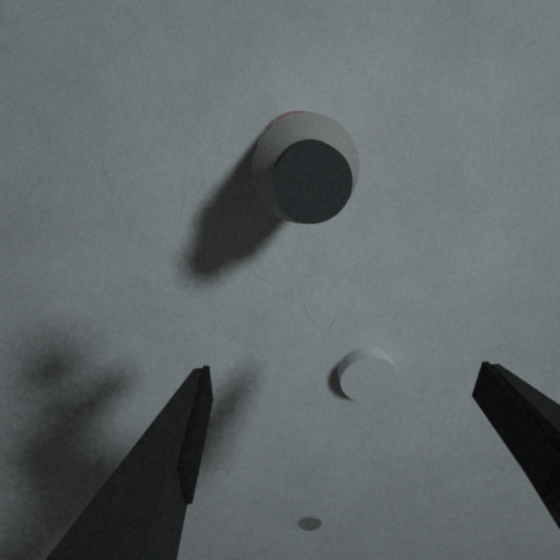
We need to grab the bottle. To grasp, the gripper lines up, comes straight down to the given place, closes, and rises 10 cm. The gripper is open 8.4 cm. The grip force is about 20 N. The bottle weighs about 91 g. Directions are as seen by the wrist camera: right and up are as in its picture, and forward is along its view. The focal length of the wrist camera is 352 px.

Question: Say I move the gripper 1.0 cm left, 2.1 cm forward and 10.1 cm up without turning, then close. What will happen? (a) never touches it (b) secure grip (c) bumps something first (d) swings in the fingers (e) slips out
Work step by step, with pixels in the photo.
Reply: Open fingertips: (194, 97) and (418, 96)
Their height above the table: 7.0 cm
Way in: clear.
Between the pads: nothing. They close 0.1 cm to the side of it.
Answer: a

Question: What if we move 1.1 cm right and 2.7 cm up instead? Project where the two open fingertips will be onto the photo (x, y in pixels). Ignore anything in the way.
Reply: (245, 297) and (509, 294)

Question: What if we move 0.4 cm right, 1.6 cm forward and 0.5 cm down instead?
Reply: (230, 384) and (461, 380)

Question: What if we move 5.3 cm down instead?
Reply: (211, 550) and (475, 544)

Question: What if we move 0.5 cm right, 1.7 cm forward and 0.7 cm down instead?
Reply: (233, 389) and (462, 385)

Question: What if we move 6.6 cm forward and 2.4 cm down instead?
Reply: (237, 391) and (403, 388)

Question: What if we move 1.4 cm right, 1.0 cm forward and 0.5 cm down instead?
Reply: (258, 388) and (499, 384)

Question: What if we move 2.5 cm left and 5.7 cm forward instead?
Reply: (182, 347) and (358, 345)

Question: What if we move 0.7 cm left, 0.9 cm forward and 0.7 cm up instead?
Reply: (197, 355) and (442, 351)
